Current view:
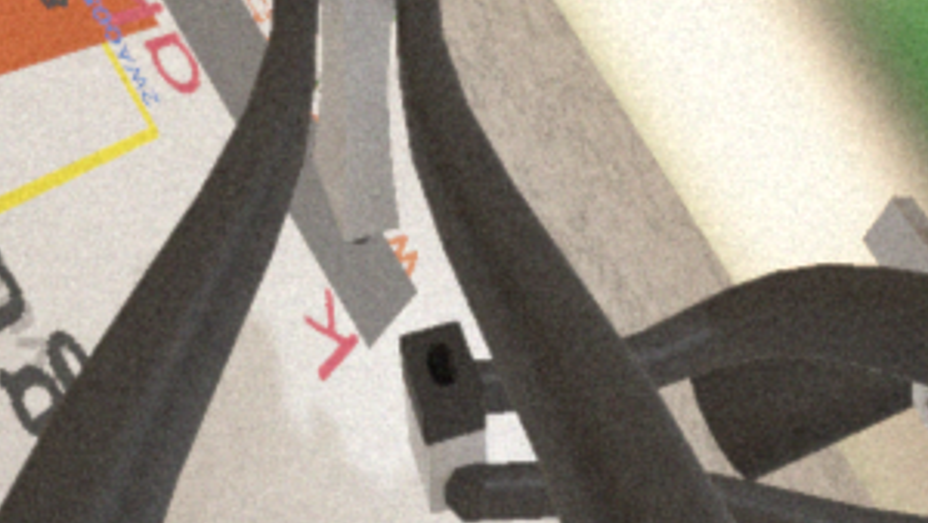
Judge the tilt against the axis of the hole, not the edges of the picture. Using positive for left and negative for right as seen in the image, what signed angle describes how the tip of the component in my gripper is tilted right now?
4°

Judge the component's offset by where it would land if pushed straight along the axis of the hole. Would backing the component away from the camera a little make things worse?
Yes

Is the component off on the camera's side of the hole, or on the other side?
the other side

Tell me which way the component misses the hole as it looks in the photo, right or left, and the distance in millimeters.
Left, 9 millimeters

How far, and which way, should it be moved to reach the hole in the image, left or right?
9 mm right

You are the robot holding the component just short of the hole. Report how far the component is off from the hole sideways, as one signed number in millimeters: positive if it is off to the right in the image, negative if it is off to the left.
-9 mm
